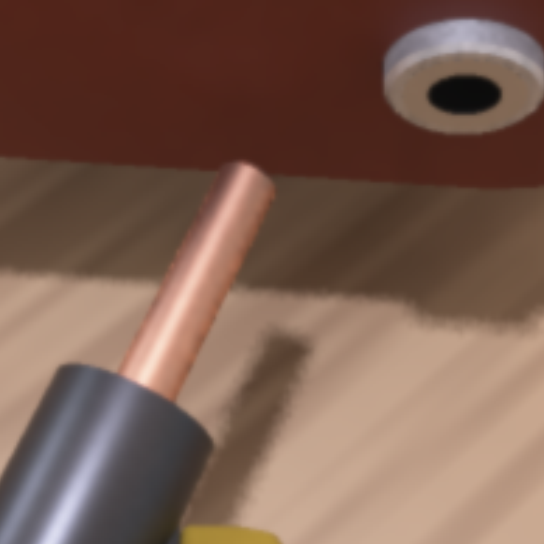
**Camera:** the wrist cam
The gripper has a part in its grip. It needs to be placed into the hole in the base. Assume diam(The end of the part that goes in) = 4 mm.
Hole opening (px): (464, 94)
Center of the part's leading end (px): (251, 173)
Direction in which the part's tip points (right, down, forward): [0.44, -0.78, 0.46]
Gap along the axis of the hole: 1.7 mm
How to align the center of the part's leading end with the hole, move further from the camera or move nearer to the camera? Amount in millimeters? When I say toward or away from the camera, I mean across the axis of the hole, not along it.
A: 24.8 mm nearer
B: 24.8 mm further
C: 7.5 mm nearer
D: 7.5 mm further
C
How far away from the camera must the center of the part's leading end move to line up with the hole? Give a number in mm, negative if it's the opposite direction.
-7.5
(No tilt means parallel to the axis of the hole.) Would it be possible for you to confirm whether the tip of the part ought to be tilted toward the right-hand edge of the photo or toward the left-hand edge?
It ought to be tilted toward the left-hand edge.
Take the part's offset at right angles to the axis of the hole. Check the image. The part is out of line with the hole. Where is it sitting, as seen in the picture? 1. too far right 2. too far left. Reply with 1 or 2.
2
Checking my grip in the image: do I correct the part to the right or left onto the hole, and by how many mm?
Right, 13.3 mm
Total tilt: 20 degrees
